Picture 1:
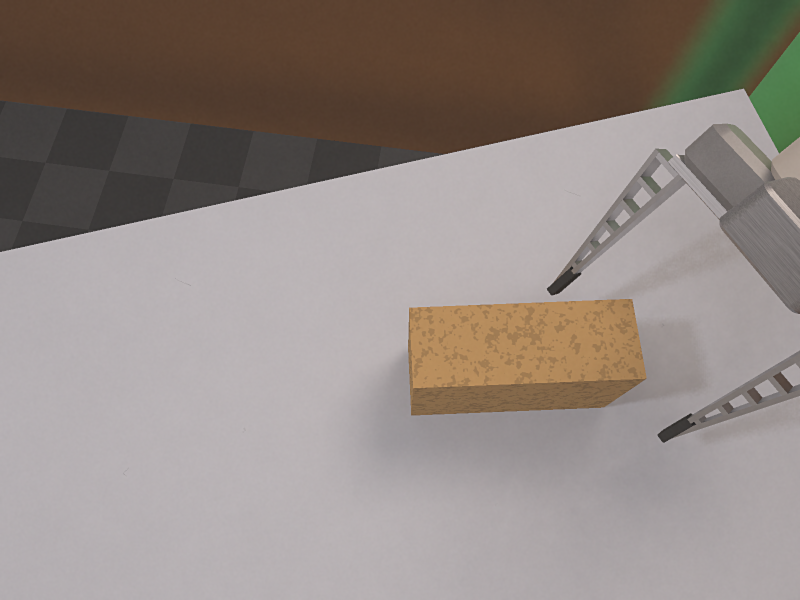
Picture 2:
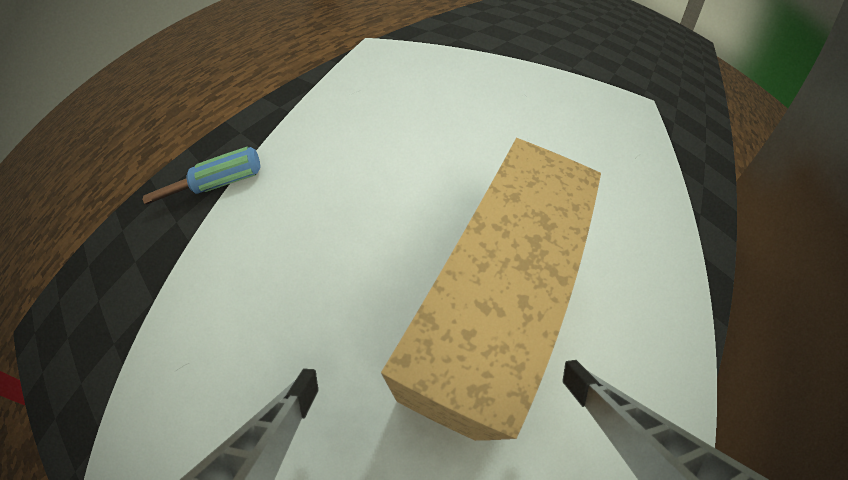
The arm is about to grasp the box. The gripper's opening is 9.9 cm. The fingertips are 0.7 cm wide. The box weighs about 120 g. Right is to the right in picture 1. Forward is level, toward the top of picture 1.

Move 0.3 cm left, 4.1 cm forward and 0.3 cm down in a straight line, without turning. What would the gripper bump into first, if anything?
Nothing
